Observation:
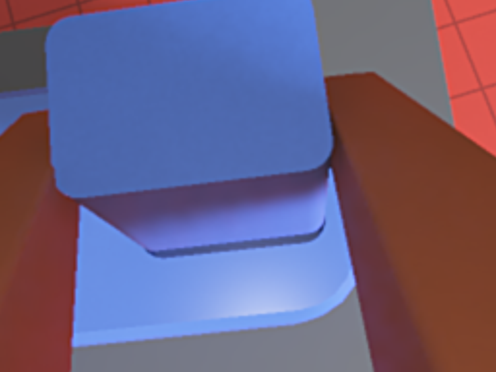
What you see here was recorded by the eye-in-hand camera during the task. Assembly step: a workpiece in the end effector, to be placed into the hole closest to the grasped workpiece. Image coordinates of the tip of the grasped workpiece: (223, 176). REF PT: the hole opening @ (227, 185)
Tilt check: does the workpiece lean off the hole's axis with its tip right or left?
Right
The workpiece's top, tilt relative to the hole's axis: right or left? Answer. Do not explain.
Left
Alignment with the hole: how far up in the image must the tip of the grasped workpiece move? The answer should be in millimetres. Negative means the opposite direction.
+1
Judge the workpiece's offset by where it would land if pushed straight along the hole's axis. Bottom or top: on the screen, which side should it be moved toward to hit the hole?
top
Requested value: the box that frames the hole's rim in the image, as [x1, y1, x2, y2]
[131, 111, 328, 260]
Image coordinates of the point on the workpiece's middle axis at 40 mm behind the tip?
(187, 98)
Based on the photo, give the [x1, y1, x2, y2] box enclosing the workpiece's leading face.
[126, 102, 327, 252]
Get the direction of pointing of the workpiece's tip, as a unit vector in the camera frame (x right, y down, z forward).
[0.13, 0.28, 0.95]
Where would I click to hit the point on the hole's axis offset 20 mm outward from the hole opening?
(220, 160)
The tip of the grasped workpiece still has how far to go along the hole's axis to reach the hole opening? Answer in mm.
Can't tell exactly when looking along the axis: probably 9 to 24 mm. A side view would settle it.
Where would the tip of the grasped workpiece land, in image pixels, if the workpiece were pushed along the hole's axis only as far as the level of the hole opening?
(227, 189)
